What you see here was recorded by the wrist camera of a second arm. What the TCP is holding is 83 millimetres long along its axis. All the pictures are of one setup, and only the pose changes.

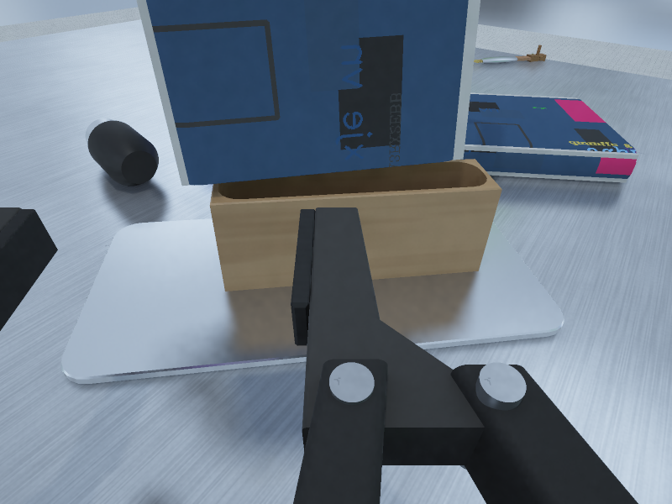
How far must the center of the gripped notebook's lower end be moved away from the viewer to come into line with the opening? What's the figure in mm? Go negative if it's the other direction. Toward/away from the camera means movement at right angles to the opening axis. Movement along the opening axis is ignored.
0.8
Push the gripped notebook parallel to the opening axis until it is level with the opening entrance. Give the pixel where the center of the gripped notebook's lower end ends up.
x=322, y=179
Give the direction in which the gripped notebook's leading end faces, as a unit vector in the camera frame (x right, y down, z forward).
[0.04, 0.85, 0.52]

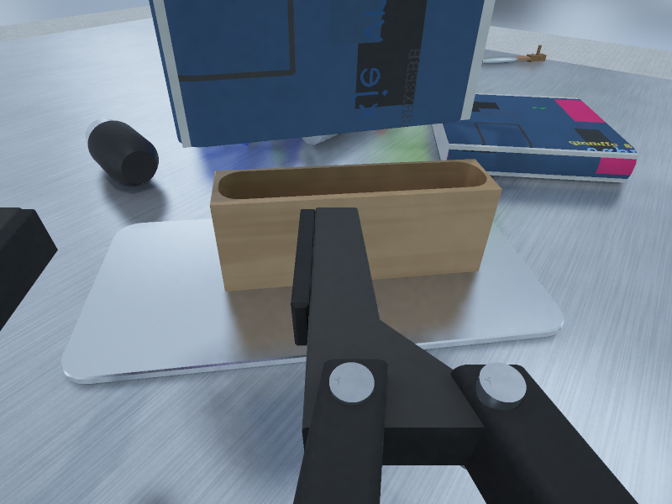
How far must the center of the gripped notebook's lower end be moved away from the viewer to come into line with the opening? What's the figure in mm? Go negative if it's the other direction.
0.3
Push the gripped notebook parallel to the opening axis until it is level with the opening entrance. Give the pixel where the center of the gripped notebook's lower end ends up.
x=328, y=178
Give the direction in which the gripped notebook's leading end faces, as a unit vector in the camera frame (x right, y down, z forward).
[-0.02, 0.79, 0.61]

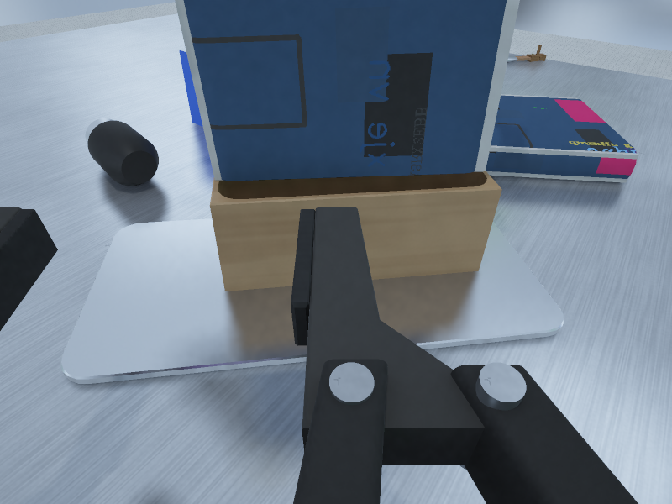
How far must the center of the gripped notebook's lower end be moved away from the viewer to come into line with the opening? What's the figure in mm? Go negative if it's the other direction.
-4.0
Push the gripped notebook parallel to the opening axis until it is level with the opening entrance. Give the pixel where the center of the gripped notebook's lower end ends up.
x=347, y=172
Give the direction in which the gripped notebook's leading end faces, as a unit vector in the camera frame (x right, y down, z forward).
[0.03, 0.79, 0.62]

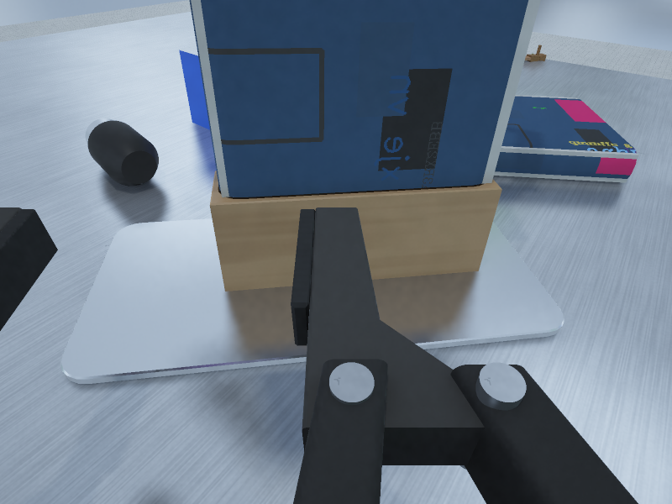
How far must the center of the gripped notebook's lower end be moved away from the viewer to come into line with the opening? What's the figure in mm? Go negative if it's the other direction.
0.0
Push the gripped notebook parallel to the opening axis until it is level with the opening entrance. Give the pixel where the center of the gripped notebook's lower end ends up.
x=356, y=178
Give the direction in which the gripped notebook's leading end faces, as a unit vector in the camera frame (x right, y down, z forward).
[-0.02, 0.79, 0.61]

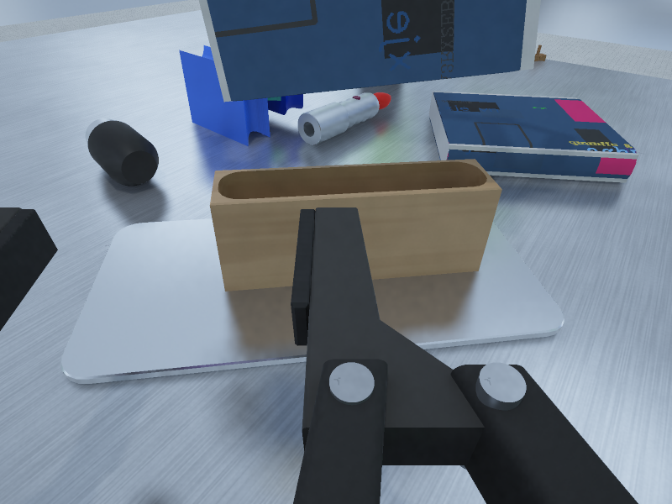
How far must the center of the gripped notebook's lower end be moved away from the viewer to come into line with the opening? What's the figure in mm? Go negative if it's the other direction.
-4.1
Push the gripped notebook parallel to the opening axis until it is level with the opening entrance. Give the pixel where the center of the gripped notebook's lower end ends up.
x=363, y=172
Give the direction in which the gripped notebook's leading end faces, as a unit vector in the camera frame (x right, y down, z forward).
[0.12, 0.84, 0.52]

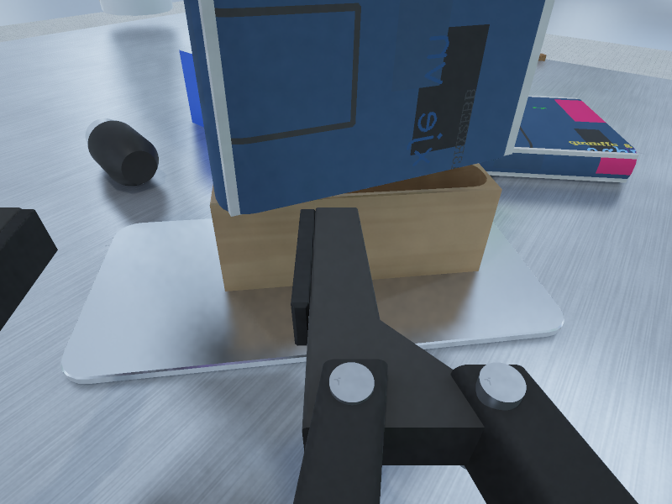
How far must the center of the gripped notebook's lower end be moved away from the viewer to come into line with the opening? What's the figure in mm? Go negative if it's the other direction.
16.4
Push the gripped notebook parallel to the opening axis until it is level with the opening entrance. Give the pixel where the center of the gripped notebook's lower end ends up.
x=371, y=209
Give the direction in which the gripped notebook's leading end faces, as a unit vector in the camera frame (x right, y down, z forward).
[-0.02, 0.80, 0.59]

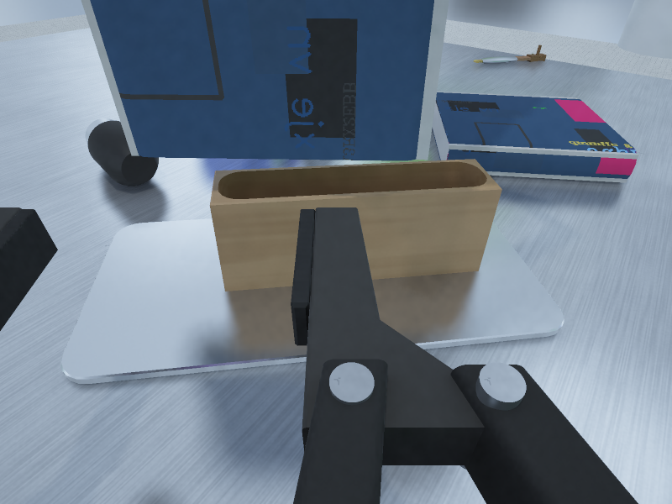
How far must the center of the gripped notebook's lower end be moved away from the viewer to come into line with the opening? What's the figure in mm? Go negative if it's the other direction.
2.6
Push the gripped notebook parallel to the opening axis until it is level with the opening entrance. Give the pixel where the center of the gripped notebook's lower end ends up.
x=281, y=182
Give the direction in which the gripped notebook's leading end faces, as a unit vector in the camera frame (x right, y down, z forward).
[0.01, 0.78, 0.62]

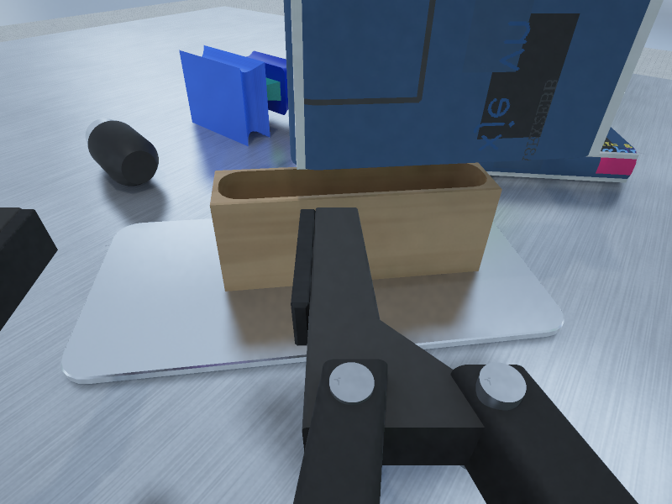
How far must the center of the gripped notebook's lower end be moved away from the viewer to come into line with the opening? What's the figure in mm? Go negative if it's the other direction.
6.5
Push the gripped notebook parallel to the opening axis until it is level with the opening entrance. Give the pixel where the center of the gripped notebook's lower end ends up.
x=434, y=197
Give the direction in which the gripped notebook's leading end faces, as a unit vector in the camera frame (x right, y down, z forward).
[-0.02, 0.79, 0.61]
